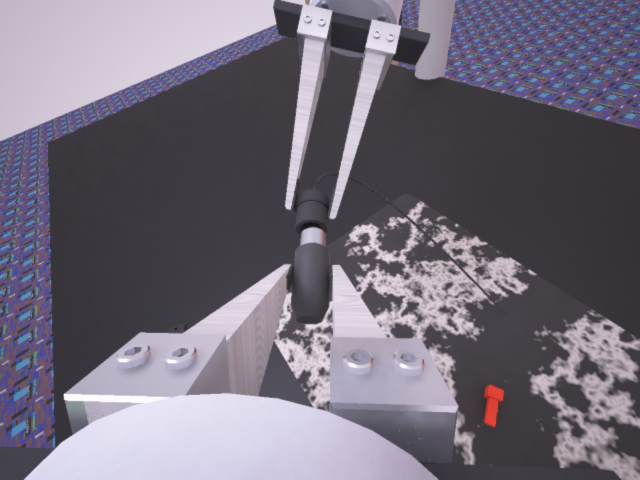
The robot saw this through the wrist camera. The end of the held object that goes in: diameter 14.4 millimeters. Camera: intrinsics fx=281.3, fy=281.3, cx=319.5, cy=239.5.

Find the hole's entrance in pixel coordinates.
(311, 229)

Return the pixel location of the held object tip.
(313, 232)

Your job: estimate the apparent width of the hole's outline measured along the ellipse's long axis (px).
24 px

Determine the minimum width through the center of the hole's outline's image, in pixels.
14 px

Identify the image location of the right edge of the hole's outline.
(323, 230)

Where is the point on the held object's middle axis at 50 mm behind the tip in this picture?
(309, 316)

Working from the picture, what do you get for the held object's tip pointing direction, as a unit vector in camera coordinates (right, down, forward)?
[0.03, -0.83, 0.56]

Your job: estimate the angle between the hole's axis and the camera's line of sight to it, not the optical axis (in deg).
53 degrees

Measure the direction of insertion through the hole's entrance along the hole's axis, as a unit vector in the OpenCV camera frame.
[0.01, -0.82, 0.57]

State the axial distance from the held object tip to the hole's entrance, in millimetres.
8 mm

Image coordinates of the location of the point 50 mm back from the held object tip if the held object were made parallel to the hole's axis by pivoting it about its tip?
(311, 315)

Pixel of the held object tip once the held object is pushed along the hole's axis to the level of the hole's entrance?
(313, 221)

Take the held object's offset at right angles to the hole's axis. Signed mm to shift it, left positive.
1 mm

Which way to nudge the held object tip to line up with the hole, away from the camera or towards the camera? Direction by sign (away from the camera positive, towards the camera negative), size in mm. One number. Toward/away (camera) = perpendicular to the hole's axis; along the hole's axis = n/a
+8

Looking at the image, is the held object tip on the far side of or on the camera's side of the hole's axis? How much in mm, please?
Camera's side, 8 mm
